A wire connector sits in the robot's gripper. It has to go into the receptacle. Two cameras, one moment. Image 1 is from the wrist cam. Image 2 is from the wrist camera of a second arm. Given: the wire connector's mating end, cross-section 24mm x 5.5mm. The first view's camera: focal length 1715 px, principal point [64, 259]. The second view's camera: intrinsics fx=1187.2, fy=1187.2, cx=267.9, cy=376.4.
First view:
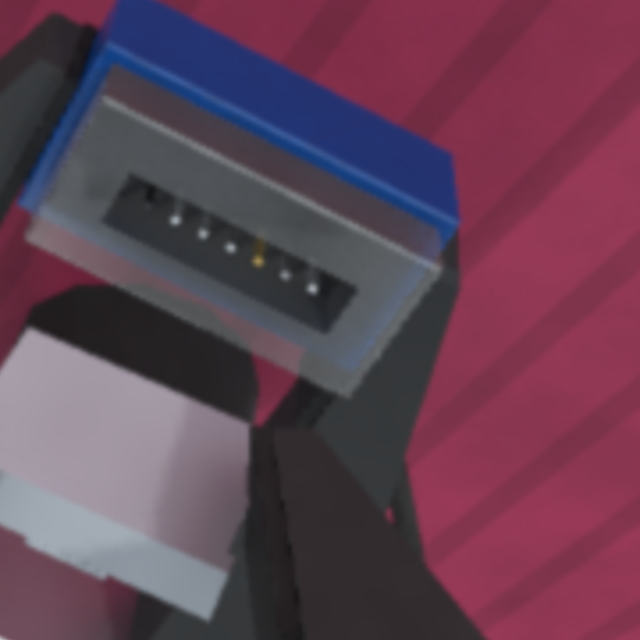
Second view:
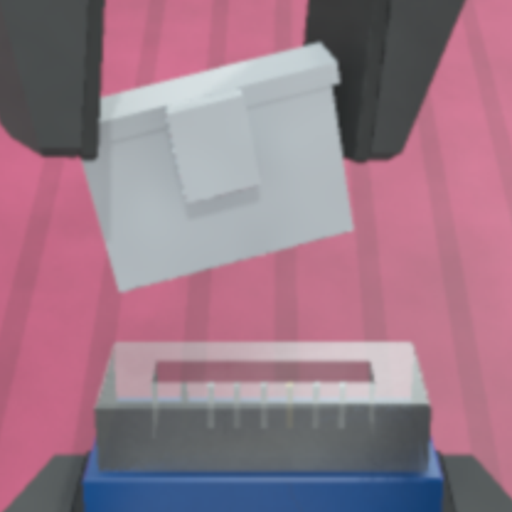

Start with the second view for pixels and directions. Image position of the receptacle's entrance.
[263, 371]
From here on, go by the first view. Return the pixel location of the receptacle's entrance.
[229, 255]
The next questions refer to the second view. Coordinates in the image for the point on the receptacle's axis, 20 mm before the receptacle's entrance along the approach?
[263, 199]
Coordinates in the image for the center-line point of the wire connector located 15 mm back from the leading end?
[201, 111]
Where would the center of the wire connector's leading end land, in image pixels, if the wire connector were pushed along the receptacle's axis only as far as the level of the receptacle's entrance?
[234, 402]
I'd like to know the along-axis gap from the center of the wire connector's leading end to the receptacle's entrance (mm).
17.0 mm
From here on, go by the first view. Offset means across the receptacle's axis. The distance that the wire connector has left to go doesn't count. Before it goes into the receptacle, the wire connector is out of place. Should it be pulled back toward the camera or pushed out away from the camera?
Pulled back
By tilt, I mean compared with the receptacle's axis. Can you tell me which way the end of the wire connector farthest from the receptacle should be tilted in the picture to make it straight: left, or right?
Right
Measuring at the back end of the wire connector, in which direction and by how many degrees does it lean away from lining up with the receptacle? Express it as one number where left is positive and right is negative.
+13°
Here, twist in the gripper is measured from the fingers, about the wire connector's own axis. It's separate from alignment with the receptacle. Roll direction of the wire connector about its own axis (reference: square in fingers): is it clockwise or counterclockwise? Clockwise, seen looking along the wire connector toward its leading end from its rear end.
clockwise
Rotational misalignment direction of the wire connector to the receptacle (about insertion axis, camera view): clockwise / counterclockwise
counterclockwise
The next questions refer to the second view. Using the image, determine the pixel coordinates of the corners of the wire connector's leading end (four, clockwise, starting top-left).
[114, 269], [339, 209], [353, 232], [120, 294]
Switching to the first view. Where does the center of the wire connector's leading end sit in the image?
[145, 401]
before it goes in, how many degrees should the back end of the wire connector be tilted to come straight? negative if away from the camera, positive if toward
+6°
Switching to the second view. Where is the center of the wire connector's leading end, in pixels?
[232, 250]
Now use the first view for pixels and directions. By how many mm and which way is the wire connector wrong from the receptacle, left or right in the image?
5.7 mm left
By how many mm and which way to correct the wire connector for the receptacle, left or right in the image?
5.7 mm right
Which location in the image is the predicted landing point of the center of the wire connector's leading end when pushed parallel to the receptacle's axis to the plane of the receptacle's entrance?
[163, 302]
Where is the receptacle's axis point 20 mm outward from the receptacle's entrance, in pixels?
[216, 371]
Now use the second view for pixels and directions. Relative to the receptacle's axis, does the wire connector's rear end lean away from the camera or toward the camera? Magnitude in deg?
toward, 10°
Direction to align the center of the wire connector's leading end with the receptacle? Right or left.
right
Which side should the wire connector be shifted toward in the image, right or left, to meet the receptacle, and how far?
Right, 3.2 mm
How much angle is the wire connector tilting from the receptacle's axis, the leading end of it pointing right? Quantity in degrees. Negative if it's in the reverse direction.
10
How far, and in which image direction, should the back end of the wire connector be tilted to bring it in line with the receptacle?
10° to the right
